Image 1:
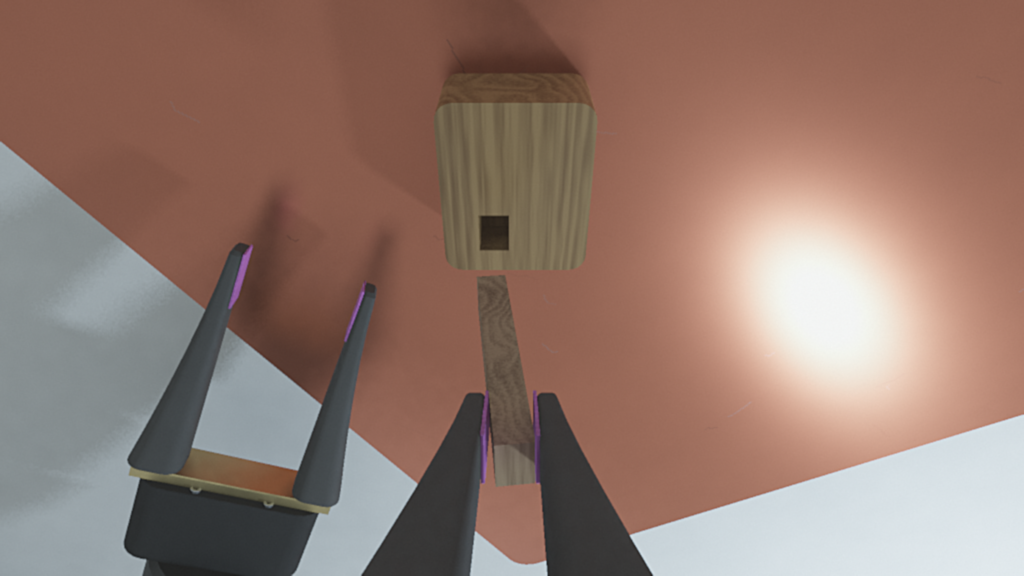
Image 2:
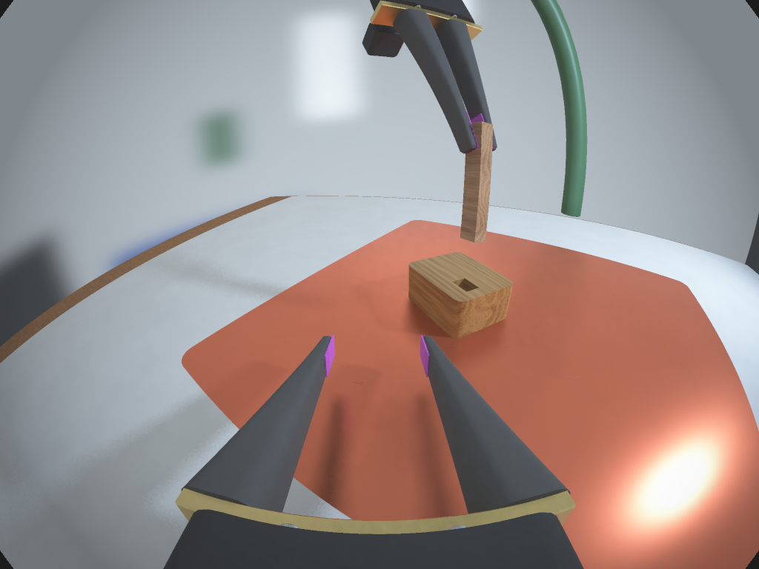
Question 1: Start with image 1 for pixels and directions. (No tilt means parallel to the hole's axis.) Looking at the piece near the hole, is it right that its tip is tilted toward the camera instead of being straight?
No

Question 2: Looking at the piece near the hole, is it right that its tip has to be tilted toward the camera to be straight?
Yes

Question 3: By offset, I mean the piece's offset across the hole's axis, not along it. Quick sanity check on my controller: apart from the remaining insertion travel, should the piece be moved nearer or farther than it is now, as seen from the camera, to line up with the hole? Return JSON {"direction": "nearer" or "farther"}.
{"direction": "nearer"}

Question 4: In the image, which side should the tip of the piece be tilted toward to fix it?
Right

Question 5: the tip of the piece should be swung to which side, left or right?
right

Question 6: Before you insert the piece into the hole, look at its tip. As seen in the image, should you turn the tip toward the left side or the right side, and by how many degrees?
The right side, 6 degrees
